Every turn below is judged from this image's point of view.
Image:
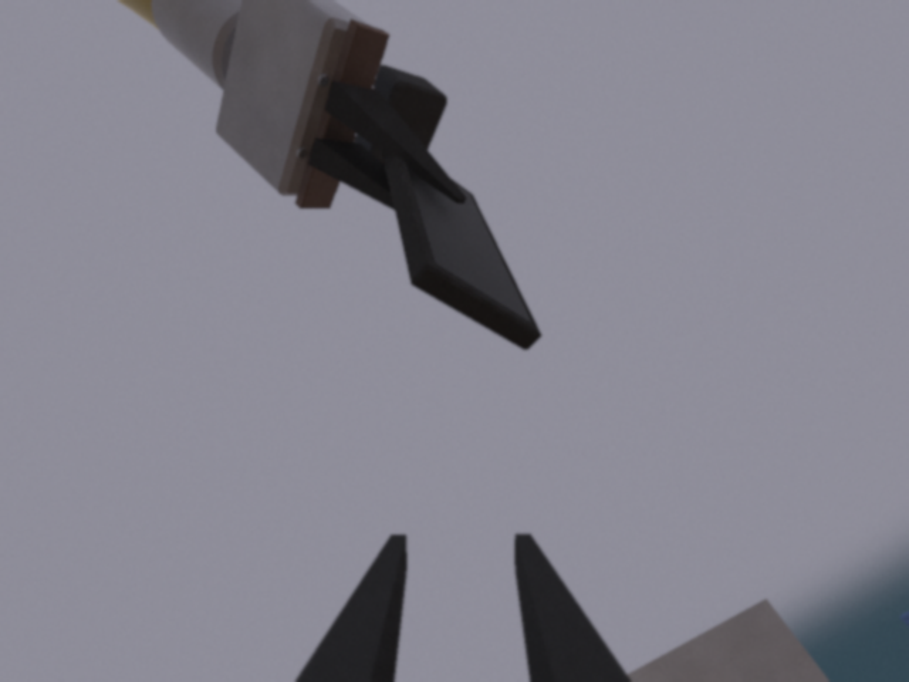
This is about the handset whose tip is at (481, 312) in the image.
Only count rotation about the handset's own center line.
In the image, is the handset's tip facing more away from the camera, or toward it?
Toward
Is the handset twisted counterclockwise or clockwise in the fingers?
Clockwise
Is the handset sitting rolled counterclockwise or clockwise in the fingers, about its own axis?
Clockwise
